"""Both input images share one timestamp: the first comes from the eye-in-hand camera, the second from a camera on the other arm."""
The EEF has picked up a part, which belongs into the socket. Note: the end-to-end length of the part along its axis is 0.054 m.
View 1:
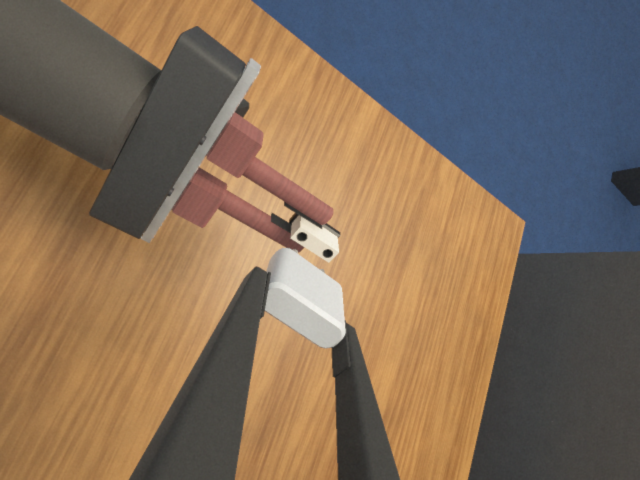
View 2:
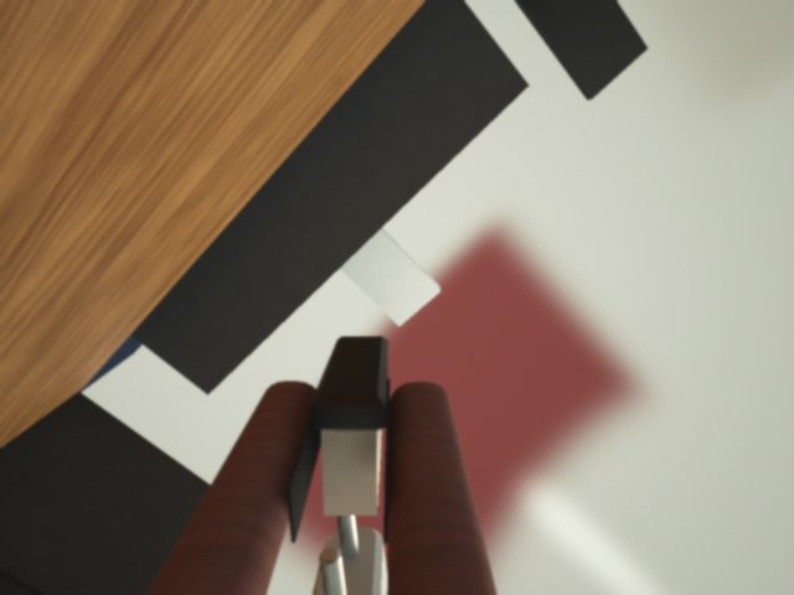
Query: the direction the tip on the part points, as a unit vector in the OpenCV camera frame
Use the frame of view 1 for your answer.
[0.01, -0.38, 0.92]
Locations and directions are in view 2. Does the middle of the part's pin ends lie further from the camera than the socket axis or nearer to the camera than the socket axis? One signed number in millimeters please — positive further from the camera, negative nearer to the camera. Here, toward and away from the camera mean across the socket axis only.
-1.0
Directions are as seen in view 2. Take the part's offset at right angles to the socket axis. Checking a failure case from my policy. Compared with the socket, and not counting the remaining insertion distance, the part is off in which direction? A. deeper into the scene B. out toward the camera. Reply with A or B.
B
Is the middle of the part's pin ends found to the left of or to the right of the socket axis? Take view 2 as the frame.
left
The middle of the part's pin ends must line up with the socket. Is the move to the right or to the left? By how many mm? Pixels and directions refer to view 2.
4.8 mm right
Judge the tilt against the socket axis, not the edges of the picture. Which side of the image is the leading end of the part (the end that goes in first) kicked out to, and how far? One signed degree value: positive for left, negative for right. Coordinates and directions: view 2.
6°
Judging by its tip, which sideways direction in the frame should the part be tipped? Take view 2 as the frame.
Right
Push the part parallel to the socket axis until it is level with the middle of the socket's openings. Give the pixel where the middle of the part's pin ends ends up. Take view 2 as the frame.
[335, 467]
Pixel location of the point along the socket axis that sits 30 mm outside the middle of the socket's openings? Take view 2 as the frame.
[359, 575]
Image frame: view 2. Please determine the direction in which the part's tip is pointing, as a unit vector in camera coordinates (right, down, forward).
[-0.11, -0.99, -0.09]
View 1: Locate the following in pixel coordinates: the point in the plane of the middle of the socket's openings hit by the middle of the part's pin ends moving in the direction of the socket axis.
[308, 249]
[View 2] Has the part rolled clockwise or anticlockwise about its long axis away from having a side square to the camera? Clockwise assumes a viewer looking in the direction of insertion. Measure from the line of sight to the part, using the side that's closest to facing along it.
anticlockwise
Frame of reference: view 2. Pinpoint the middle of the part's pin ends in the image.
[336, 519]
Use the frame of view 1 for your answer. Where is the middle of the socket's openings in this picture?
[315, 245]
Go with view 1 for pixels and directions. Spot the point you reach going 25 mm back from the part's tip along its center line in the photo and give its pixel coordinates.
[305, 284]
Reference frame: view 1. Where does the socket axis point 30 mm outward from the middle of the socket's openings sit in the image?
[315, 277]
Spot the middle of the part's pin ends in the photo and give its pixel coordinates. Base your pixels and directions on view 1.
[307, 262]
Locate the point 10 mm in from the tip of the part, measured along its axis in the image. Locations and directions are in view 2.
[342, 561]
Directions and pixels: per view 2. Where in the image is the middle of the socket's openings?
[357, 463]
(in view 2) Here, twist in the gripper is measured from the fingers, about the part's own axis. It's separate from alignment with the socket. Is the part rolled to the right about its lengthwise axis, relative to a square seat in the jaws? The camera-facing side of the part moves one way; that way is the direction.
no
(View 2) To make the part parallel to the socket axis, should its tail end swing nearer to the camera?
no
